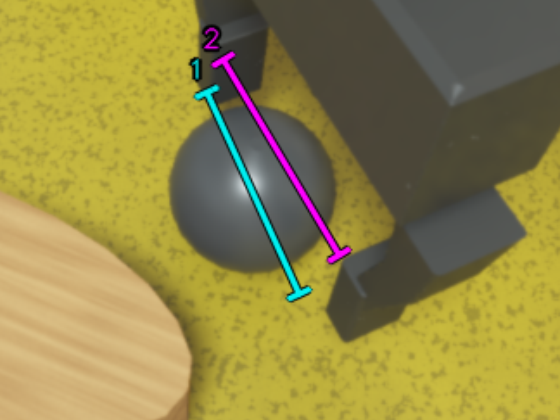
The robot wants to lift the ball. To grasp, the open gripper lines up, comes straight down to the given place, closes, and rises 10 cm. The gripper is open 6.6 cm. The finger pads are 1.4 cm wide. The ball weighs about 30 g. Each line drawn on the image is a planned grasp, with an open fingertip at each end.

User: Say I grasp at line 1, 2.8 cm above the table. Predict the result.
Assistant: It's held firmly, and lifts cleanly.
